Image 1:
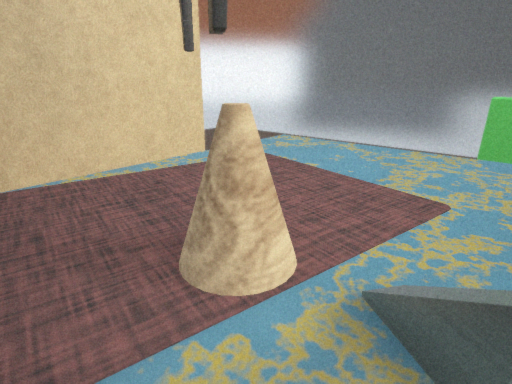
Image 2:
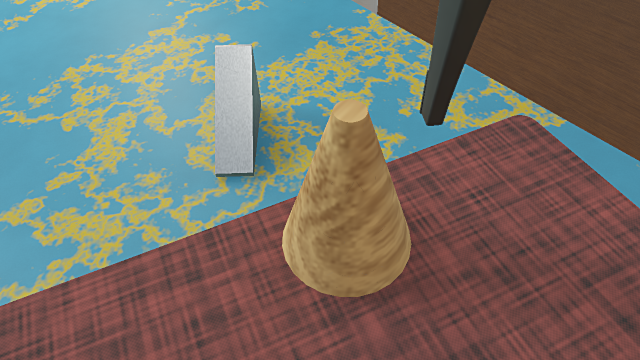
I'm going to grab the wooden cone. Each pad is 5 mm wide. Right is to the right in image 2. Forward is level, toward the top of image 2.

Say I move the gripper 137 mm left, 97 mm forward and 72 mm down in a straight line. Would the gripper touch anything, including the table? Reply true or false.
false
